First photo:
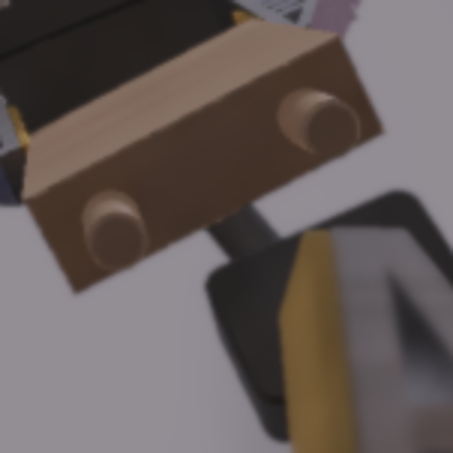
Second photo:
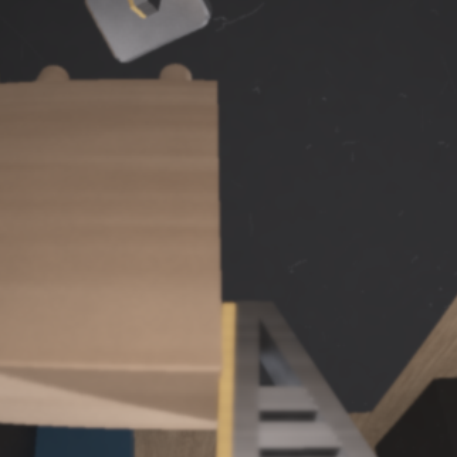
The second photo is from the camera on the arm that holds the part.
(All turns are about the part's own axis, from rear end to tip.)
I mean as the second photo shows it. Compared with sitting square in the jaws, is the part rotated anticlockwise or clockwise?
clockwise
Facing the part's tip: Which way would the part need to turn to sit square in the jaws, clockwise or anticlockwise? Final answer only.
clockwise
